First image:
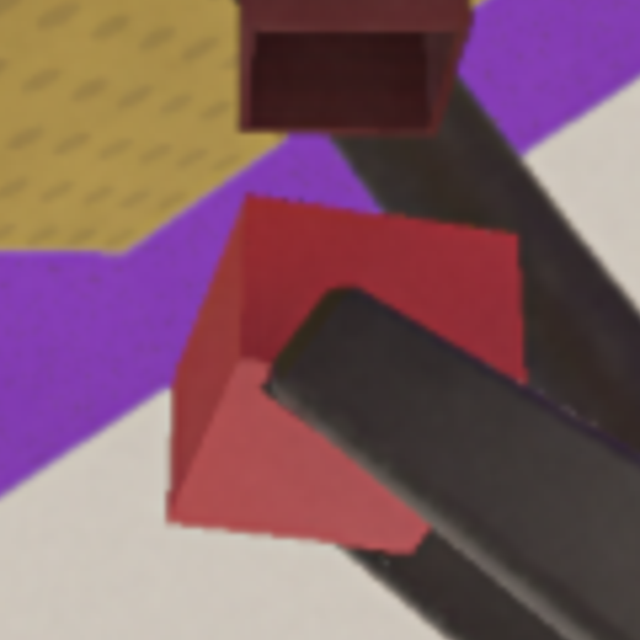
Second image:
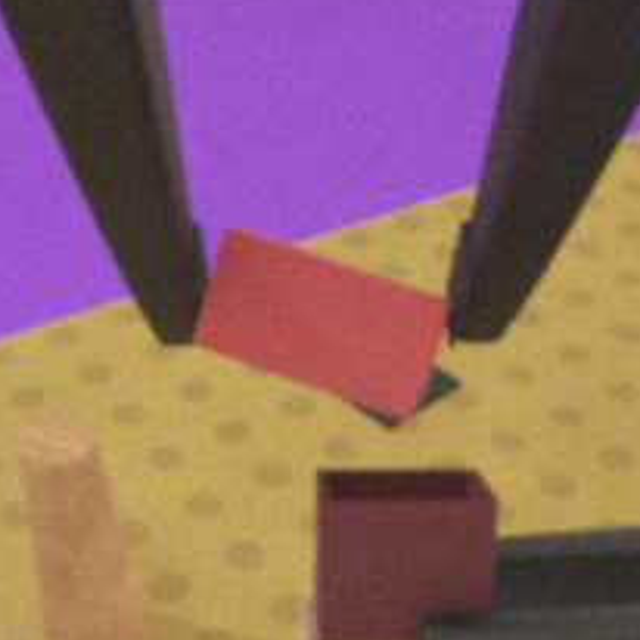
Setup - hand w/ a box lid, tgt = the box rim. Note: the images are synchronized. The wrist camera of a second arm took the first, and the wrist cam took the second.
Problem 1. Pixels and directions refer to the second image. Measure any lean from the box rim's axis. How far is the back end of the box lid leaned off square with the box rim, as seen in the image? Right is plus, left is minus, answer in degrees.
18°
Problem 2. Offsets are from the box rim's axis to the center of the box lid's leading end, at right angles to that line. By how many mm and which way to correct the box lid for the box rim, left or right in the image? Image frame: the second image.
15 mm right
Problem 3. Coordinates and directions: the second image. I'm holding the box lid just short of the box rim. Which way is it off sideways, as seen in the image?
Left.
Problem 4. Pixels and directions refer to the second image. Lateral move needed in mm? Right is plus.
15 mm
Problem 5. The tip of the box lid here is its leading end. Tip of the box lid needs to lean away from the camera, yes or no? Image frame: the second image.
Yes
